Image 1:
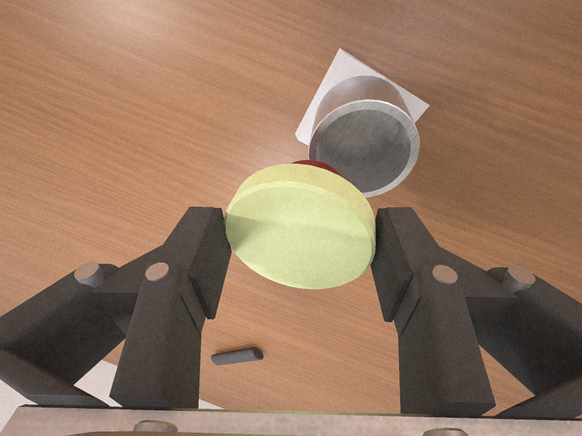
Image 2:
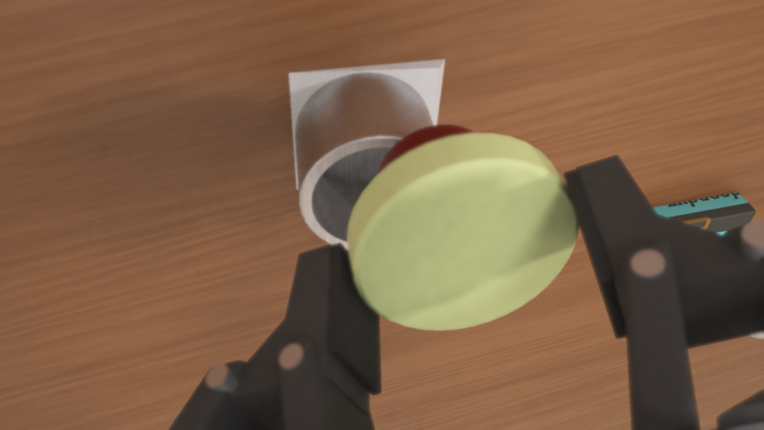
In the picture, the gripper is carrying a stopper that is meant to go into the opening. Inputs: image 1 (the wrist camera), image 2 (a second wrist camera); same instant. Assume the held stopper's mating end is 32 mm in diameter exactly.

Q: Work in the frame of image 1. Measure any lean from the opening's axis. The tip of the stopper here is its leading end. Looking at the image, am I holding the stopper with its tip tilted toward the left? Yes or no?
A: No

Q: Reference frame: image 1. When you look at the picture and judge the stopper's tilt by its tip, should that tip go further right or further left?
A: The tip should go further left.

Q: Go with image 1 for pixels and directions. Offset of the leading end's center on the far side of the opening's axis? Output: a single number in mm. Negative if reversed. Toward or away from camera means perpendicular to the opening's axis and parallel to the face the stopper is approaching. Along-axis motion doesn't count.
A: +9

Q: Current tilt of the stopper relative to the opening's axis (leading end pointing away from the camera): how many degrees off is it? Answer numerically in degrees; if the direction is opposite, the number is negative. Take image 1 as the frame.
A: -1

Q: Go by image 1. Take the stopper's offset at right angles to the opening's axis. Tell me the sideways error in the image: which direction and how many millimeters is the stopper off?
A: Left, 18 mm

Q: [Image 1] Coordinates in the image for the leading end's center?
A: (310, 191)

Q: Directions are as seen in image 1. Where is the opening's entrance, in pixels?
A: (361, 155)

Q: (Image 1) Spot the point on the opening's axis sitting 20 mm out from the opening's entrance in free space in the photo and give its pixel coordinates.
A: (364, 187)

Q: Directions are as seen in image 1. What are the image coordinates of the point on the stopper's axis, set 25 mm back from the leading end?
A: (296, 242)

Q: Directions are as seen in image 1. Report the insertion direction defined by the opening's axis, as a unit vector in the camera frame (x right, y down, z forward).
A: [0.15, -0.66, 0.74]

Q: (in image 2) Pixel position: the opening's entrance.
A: (376, 199)

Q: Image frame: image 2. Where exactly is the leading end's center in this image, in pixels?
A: (434, 175)

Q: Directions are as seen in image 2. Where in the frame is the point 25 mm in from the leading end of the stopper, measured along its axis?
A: (466, 251)

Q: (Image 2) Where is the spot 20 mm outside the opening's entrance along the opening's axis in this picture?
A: (388, 257)

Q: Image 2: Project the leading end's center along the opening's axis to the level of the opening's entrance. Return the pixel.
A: (425, 145)

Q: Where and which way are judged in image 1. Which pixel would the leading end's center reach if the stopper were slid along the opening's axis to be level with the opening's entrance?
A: (313, 175)

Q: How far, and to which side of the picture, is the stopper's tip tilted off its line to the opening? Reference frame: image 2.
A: 3° to the left

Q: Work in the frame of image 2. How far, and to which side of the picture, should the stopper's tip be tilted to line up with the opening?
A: 3° to the right
